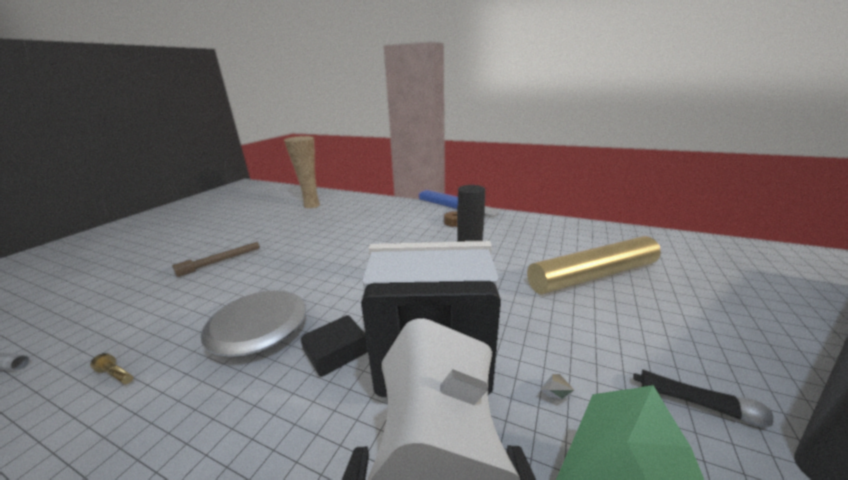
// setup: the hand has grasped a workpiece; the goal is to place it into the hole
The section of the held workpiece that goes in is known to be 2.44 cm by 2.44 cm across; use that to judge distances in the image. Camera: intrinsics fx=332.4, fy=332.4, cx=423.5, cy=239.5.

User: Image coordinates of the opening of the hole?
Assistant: (424, 327)

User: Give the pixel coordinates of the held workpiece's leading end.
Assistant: (435, 344)

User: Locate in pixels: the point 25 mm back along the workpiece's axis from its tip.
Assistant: (436, 390)

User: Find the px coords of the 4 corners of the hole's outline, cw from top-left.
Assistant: (397, 307), (450, 306), (450, 346), (400, 347)

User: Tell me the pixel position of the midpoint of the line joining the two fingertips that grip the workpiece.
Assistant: (437, 449)

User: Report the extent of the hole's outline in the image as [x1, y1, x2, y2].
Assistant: [397, 306, 450, 347]

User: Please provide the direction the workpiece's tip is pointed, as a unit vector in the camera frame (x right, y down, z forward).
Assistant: [0.01, -0.45, 0.89]

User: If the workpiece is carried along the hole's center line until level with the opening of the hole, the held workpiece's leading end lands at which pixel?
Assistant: (435, 327)

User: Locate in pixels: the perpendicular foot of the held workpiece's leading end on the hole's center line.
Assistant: (424, 343)

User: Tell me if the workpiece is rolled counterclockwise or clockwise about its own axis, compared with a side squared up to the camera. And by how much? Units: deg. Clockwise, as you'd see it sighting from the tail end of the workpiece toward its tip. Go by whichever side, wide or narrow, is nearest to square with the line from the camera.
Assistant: 29° clockwise

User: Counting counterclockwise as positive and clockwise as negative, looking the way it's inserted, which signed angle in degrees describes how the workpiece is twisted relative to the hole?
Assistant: -29°

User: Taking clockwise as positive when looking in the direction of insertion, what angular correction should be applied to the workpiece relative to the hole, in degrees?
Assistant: -29°

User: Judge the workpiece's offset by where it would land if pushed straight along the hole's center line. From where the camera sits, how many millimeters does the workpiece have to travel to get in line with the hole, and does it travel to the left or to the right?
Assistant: 5 mm, to the left

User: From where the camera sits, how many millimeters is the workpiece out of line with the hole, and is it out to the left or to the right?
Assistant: 5 mm, to the right

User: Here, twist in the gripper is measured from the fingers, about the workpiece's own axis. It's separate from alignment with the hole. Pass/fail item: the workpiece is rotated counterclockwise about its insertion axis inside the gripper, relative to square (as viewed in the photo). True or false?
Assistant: False

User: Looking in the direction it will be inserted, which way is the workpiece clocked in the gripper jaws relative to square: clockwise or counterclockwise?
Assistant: Clockwise
